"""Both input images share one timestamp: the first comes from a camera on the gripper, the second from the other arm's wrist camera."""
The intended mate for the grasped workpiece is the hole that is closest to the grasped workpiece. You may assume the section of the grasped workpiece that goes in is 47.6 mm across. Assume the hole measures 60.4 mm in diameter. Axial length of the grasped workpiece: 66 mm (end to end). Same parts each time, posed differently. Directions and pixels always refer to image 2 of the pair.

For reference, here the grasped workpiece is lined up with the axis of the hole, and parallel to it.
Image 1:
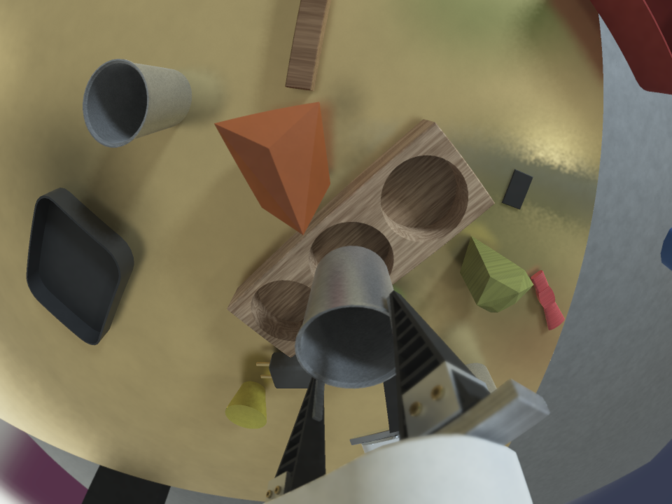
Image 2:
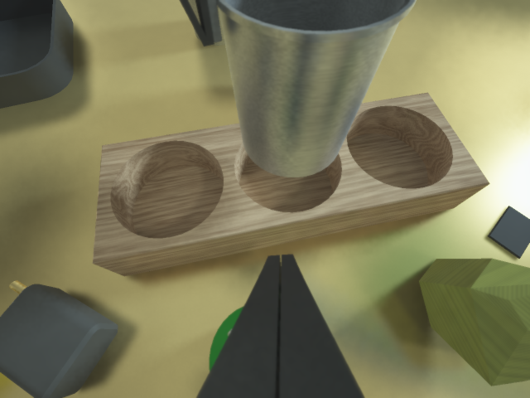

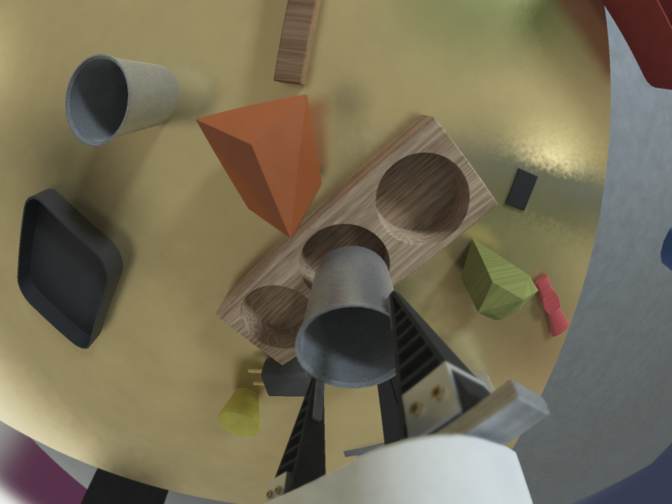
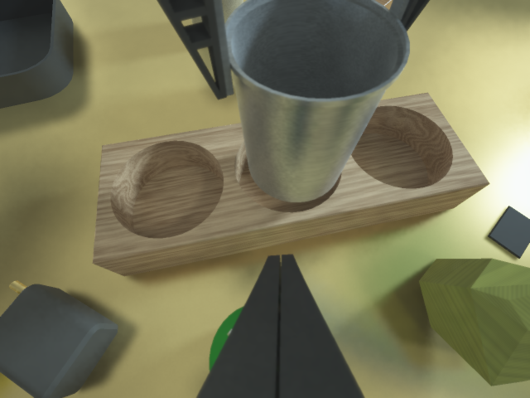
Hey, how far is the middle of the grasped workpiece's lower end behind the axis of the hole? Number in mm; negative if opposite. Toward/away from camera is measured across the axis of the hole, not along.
-5.3
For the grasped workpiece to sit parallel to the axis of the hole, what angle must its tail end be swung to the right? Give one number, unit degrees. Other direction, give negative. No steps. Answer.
0
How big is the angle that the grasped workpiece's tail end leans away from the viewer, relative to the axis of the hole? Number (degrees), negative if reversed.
0
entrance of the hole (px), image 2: (287, 163)
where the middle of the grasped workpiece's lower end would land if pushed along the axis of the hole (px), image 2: (292, 172)
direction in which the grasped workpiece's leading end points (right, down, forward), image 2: [0.01, 0.45, 0.89]

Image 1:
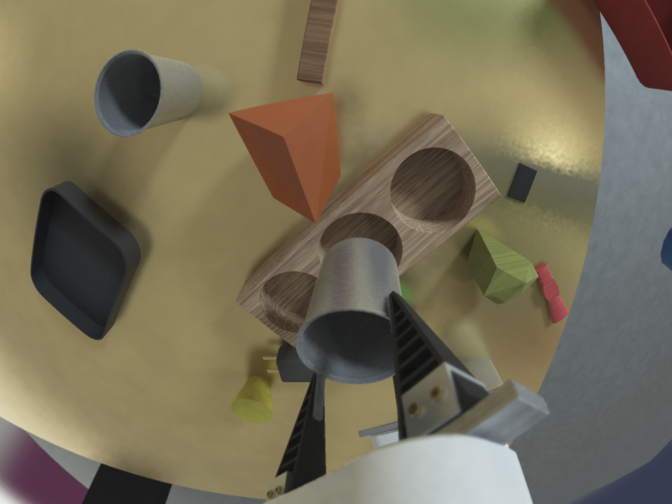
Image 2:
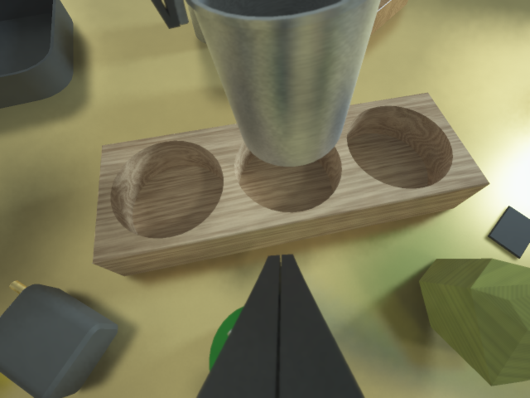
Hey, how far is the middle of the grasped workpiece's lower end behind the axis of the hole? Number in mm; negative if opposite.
2.8
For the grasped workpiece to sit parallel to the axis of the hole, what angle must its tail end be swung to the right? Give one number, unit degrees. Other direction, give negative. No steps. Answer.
6
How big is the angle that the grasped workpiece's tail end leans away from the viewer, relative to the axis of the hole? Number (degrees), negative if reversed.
-4
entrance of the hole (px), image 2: (287, 163)
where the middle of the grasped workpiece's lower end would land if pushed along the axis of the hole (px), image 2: (286, 159)
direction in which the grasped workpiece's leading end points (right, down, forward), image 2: [0.12, 0.40, 0.91]

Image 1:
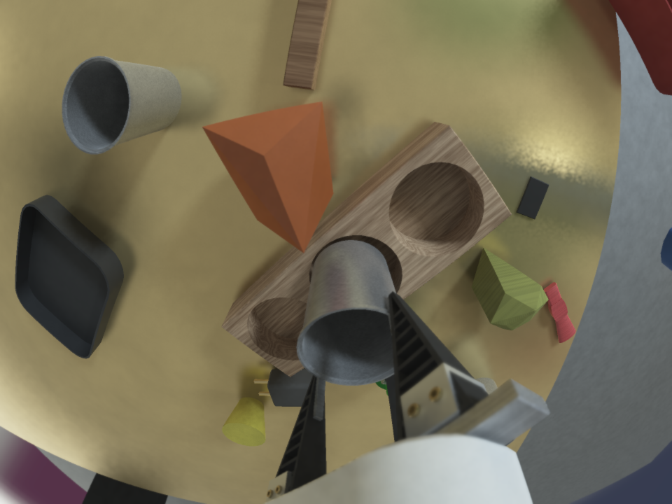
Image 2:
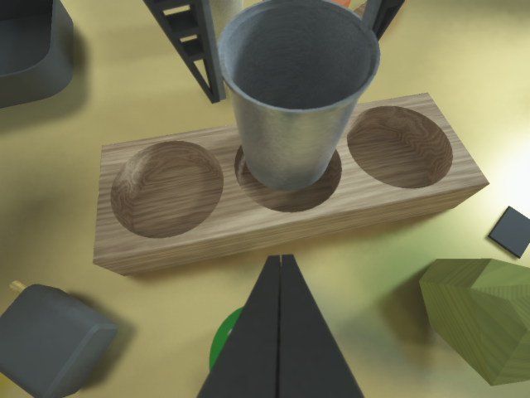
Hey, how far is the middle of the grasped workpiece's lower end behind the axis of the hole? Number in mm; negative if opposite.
5.8
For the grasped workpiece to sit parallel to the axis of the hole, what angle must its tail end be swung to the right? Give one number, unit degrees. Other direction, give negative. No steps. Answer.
0
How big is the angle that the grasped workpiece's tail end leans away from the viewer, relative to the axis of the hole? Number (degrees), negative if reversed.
-4
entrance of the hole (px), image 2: (287, 163)
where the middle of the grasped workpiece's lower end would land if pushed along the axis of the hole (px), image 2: (286, 154)
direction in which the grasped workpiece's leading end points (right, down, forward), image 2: [0.02, 0.38, 0.92]

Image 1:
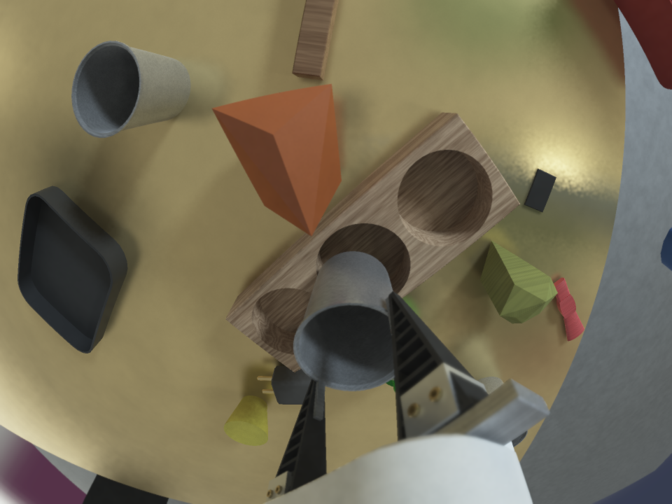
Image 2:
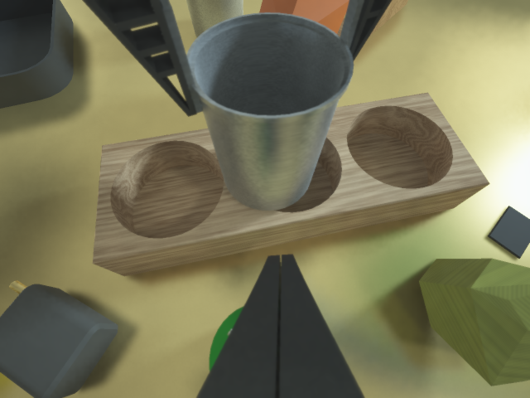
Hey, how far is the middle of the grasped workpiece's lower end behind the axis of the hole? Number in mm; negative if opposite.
-7.5
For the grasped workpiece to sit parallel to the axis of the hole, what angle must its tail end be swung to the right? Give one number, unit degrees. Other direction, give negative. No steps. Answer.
0
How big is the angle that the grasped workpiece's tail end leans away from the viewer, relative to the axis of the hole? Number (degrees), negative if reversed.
2
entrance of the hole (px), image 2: (287, 163)
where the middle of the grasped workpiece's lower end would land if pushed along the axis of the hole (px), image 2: (267, 173)
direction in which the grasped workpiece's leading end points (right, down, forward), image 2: [0.00, 0.48, 0.87]

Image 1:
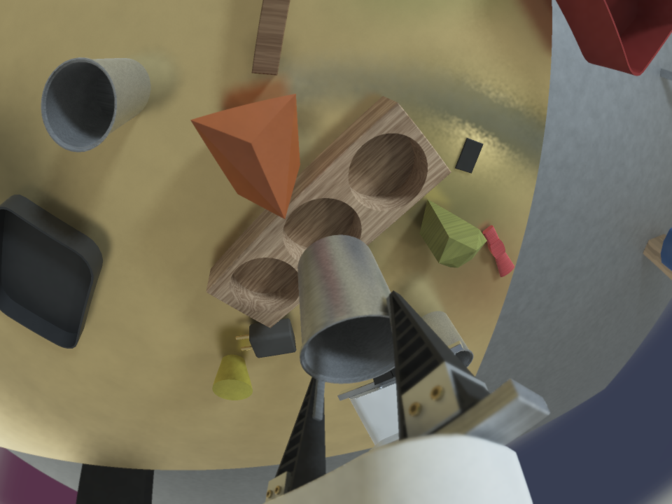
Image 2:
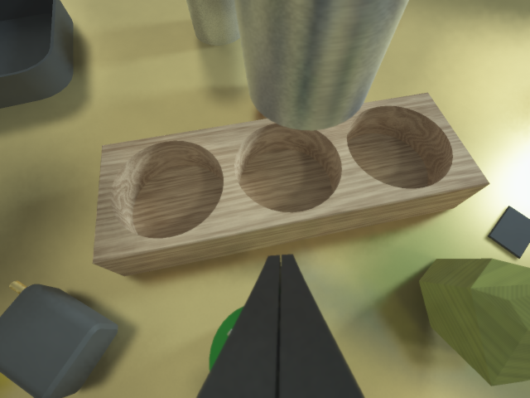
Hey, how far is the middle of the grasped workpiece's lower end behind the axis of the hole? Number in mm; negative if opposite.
5.5
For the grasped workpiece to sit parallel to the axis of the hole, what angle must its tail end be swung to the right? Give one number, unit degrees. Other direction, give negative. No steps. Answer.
2
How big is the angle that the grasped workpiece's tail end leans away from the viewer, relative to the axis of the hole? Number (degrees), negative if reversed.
-1
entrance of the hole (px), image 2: (287, 163)
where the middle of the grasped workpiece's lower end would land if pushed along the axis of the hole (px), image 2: (295, 156)
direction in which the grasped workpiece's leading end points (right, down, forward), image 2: [0.04, 0.44, 0.90]
